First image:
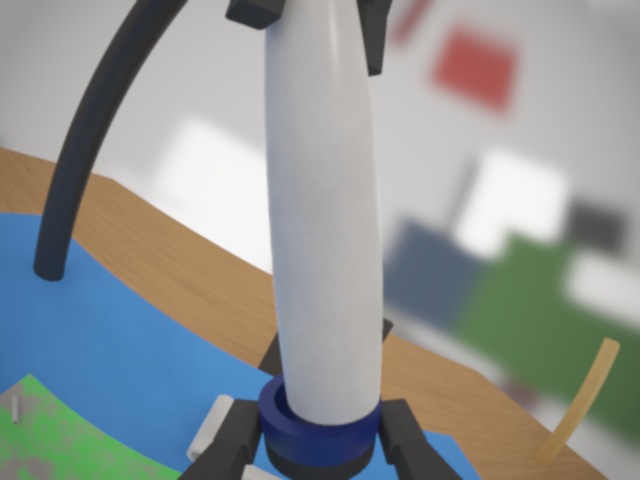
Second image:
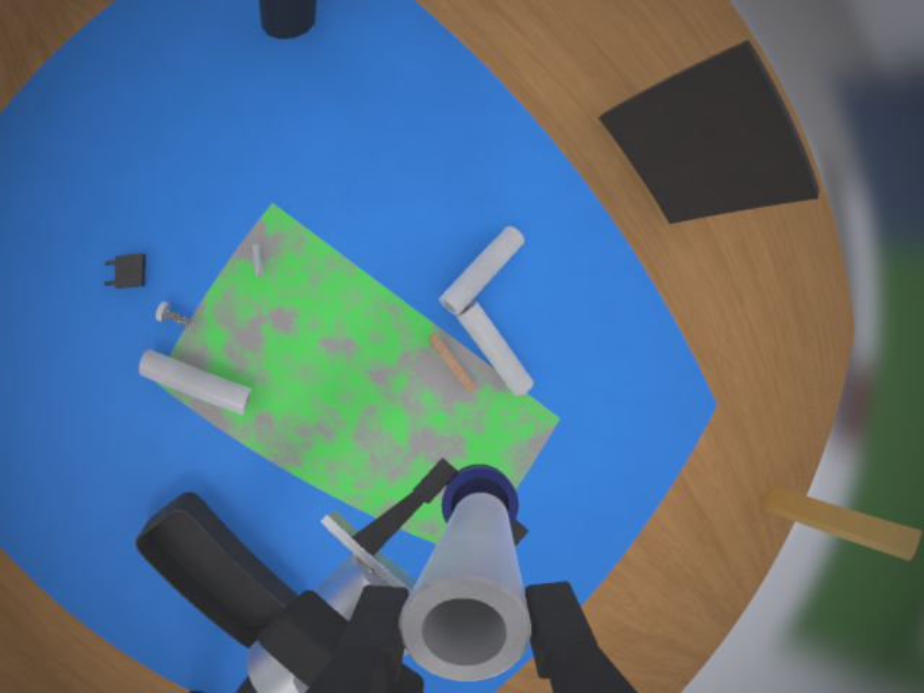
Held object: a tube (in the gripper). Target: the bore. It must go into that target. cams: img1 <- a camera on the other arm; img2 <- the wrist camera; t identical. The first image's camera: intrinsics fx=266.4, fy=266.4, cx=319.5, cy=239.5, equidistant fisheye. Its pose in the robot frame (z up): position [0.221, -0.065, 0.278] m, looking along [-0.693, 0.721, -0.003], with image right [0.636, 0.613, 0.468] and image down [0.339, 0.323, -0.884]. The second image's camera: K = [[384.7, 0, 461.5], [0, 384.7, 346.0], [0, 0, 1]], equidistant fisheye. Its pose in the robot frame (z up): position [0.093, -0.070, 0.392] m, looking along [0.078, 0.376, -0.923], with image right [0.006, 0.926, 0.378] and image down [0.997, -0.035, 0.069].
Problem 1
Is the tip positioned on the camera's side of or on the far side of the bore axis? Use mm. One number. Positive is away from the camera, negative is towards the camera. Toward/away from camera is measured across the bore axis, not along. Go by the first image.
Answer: -4.4

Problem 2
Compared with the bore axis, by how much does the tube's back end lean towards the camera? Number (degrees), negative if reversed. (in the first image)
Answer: +1.4

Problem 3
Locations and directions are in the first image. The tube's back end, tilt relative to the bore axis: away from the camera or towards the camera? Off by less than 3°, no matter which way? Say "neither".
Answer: neither

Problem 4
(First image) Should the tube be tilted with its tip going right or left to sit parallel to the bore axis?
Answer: left

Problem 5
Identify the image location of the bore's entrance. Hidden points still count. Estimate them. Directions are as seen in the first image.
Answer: [319, 396]

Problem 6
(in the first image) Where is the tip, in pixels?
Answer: [333, 393]

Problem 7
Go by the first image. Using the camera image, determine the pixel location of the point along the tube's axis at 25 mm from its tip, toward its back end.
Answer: [329, 318]

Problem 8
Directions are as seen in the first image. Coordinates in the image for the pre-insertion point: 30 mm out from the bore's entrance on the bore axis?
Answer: [319, 310]

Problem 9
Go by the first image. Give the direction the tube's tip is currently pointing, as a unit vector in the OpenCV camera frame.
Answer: [0.06, 0.99, 0.10]

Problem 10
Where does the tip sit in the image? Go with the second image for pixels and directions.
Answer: [480, 519]

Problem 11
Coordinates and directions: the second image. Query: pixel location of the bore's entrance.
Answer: [480, 505]

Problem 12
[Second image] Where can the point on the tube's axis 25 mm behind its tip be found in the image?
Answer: [478, 531]

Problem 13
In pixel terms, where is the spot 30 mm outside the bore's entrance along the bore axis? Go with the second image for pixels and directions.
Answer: [482, 519]

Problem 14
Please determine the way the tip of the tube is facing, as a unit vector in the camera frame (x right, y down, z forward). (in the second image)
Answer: [0.07, 0.23, 0.97]

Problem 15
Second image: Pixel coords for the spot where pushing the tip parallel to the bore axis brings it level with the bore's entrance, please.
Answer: [480, 517]

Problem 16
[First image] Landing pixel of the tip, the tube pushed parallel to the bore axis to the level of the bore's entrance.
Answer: [333, 404]

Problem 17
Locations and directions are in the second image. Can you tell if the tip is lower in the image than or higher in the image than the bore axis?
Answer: lower

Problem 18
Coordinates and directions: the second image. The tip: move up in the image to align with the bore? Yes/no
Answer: yes
